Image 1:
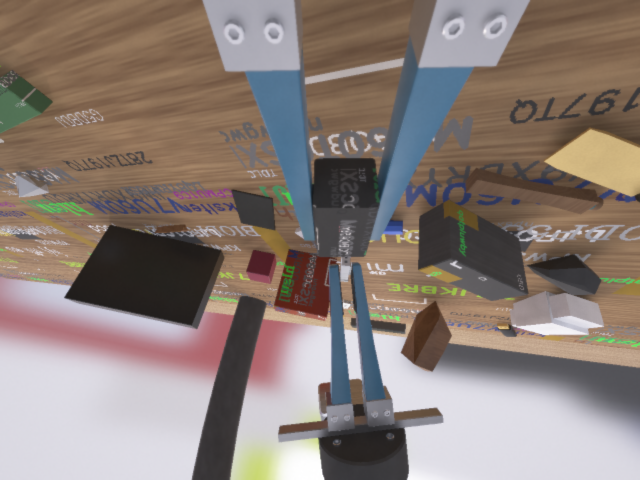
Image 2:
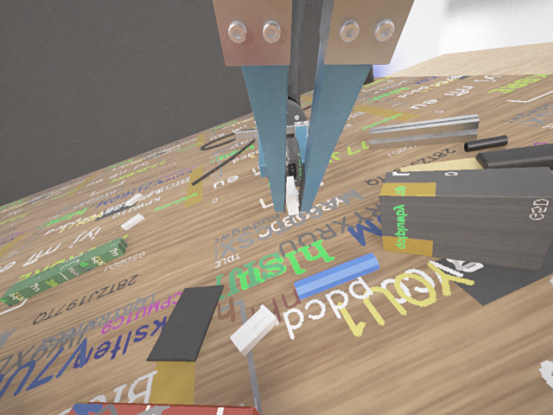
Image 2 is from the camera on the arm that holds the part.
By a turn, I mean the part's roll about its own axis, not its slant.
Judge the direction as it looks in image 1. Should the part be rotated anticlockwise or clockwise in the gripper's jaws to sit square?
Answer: Anticlockwise
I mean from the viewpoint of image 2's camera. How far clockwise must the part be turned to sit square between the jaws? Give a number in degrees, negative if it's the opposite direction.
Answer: +11
